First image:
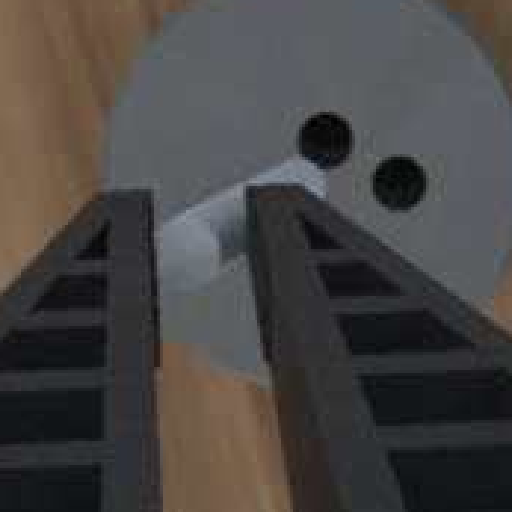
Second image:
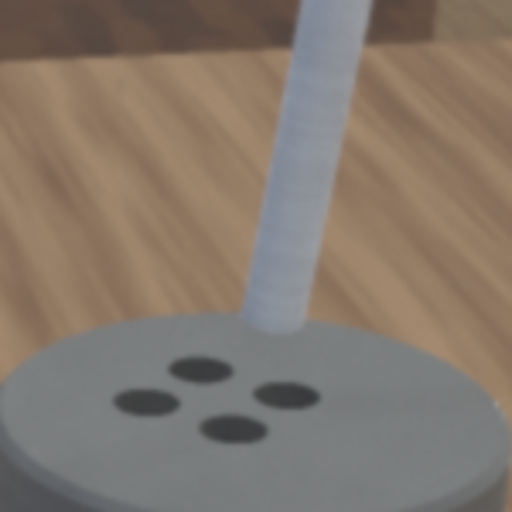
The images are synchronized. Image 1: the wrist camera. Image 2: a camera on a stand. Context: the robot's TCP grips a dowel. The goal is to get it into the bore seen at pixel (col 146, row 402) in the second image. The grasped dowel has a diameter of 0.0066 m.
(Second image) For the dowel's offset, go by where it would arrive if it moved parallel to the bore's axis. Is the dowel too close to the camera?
Yes.
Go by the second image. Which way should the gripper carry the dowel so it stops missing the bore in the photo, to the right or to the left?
It should carry it to the left.
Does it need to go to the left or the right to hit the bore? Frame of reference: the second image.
left
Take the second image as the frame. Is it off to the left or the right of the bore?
right
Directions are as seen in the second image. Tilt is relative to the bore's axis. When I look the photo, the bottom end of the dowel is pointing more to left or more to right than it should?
left
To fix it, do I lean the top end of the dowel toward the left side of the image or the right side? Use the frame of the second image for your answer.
Left side
